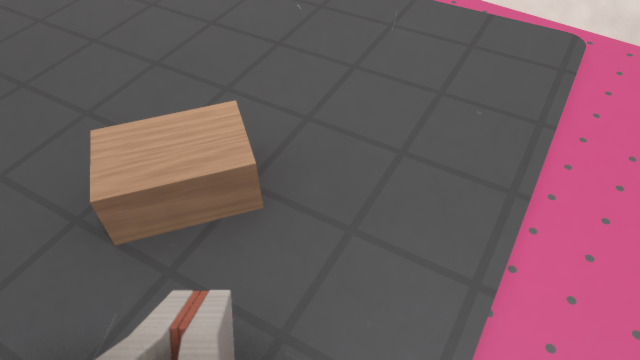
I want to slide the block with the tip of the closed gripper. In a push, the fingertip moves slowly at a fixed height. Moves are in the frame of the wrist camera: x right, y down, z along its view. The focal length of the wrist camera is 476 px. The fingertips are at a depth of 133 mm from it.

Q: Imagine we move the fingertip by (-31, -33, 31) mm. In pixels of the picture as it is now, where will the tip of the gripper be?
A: (134, 204)

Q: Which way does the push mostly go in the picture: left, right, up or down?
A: up

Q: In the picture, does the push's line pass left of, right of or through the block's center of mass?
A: Left of it

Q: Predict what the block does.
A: It slides, and turns clockwise by about 25° (seen from above).
